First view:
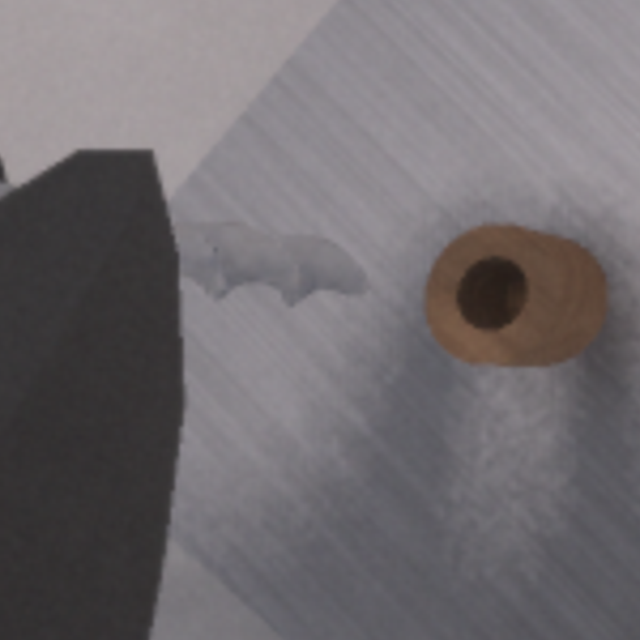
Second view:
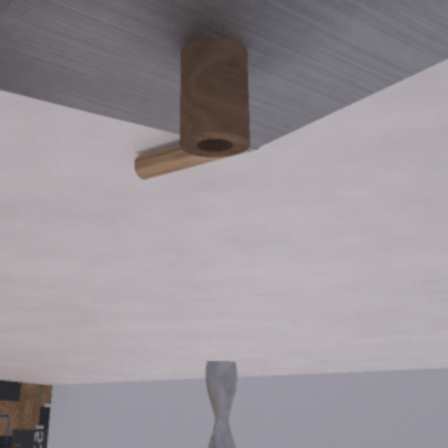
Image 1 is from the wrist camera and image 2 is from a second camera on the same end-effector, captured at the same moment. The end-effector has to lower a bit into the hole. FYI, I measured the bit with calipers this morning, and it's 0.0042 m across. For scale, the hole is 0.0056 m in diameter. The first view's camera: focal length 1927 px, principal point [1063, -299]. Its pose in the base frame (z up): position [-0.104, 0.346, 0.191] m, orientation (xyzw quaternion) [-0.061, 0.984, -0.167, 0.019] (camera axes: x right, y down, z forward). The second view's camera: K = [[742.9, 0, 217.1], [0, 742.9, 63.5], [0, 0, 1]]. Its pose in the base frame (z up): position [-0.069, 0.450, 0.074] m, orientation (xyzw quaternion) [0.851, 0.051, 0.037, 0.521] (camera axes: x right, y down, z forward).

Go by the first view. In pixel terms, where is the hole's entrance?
[492, 293]
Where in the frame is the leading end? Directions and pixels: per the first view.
[339, 275]
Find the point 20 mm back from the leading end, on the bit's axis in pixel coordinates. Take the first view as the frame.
[200, 258]
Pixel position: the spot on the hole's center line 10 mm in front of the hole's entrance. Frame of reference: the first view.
[451, 287]
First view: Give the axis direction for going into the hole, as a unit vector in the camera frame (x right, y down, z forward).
[0.02, 0.33, 0.94]
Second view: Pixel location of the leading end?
[221, 361]
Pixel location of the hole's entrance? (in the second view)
[214, 145]
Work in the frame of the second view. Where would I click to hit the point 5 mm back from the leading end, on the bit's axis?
[221, 403]
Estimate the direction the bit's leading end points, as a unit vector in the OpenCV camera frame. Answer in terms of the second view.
[-0.01, -0.89, 0.46]
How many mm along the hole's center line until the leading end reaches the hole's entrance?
30.4 mm
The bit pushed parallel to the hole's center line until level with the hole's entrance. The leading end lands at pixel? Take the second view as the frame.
[218, 145]
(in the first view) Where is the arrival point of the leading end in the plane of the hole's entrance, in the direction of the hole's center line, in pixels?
[484, 295]
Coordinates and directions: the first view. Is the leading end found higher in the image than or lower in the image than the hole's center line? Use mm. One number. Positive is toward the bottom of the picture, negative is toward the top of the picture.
0.2
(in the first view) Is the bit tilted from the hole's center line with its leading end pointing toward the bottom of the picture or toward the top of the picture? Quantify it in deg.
0°
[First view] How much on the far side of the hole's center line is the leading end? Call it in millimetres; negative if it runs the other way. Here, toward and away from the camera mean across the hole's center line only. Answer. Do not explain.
0.6
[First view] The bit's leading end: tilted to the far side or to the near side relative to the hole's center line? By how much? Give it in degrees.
0°
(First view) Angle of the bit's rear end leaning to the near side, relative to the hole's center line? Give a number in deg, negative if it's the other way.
0
